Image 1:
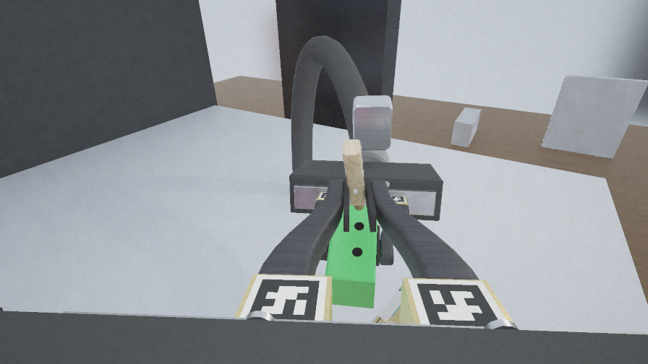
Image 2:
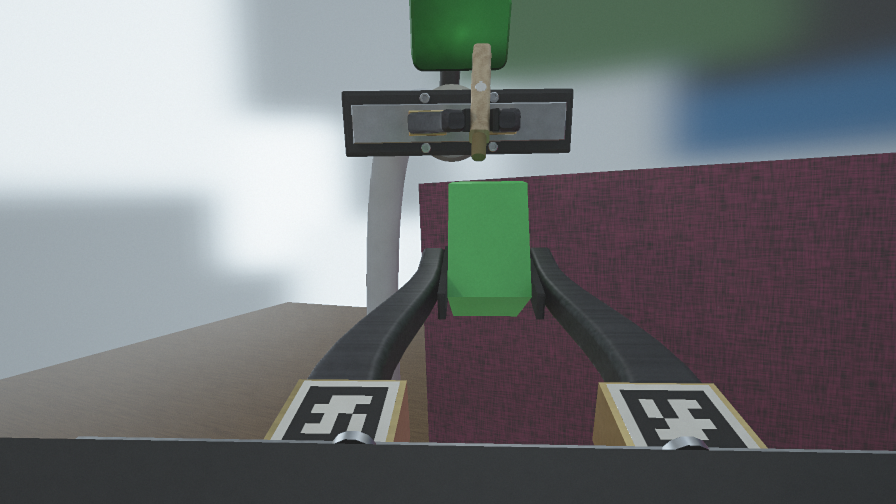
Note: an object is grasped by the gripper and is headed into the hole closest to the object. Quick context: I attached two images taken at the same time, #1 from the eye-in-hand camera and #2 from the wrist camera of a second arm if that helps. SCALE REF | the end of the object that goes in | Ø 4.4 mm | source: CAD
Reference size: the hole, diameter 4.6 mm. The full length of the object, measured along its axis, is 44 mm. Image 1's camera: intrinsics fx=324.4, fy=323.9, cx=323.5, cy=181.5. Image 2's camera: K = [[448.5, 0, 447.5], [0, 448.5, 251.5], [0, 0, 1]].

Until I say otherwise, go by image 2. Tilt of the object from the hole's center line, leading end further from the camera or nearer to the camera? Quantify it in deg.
9° nearer
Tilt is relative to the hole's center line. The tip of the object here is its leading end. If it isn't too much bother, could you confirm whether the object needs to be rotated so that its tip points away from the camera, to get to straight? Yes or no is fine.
Yes
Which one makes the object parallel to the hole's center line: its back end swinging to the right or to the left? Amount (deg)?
2° left
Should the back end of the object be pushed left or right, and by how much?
Left, 2°
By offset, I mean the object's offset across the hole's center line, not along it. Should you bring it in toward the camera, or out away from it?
Out away from it
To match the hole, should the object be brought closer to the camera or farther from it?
Farther
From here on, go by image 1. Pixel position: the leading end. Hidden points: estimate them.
[359, 206]
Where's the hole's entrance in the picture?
[359, 226]
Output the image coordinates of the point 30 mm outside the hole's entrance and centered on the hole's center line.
[358, 185]
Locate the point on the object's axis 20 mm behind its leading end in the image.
[356, 183]
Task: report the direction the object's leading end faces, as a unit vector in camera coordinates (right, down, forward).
[0.15, 0.51, 0.84]
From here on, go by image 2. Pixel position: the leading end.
[478, 157]
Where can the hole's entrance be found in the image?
[478, 197]
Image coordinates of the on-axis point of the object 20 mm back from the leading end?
[480, 105]
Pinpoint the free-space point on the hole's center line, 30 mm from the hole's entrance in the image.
[477, 108]
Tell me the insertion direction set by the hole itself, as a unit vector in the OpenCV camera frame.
[-0.01, 0.96, -0.26]
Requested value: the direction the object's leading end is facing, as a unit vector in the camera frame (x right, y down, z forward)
[-0.06, 0.91, -0.41]
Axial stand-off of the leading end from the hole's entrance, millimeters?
11.5 mm
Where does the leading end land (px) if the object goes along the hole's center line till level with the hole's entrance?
[478, 193]
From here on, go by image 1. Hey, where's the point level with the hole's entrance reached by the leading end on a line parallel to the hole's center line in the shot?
[359, 220]
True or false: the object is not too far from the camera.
False
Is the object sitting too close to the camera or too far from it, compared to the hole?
Too far
